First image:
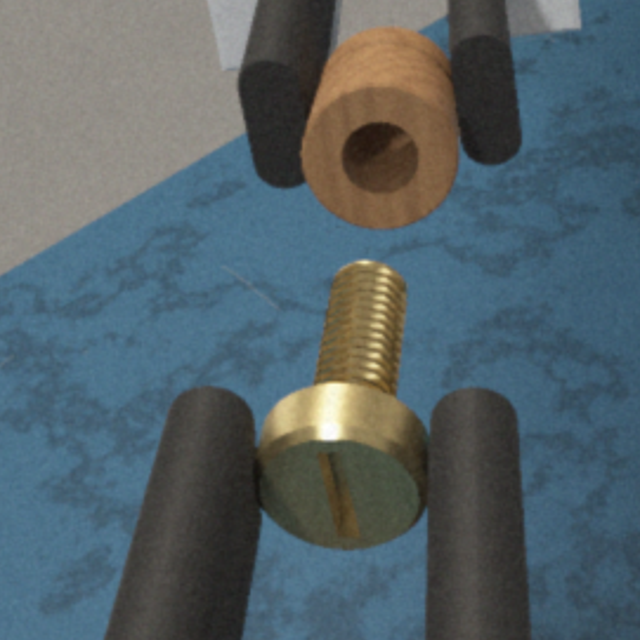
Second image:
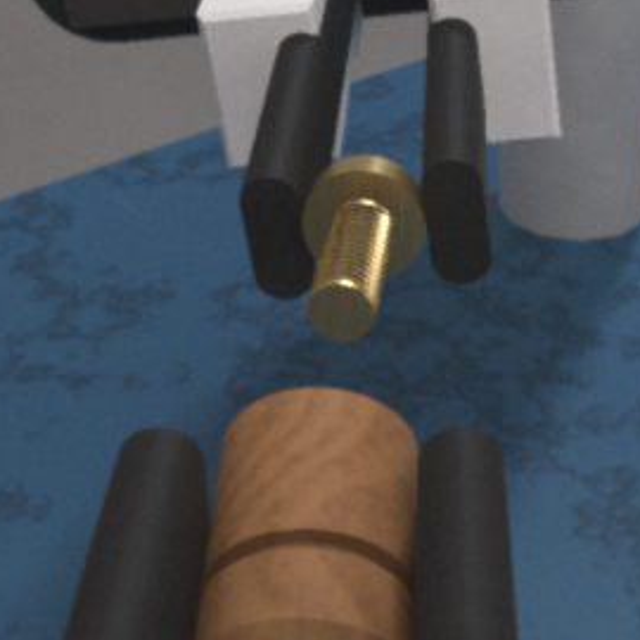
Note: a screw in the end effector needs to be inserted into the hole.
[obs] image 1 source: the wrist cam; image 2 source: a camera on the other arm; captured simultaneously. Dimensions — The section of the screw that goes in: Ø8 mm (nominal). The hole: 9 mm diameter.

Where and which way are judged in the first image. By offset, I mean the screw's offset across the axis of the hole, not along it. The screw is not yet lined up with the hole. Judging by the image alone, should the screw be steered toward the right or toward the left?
Toward the left
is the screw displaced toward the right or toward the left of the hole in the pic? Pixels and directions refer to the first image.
toward the right
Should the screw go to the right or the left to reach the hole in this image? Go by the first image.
The left
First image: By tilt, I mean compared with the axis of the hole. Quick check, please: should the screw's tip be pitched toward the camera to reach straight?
No
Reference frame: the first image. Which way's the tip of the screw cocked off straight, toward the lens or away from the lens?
Toward
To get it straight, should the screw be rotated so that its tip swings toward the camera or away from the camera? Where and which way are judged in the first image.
Away from the camera
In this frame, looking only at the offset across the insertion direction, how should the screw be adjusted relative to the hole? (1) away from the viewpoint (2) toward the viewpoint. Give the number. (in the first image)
2
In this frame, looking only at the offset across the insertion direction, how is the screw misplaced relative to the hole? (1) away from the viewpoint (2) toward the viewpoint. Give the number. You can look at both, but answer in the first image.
1
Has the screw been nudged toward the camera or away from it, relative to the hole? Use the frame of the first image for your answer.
Away from it
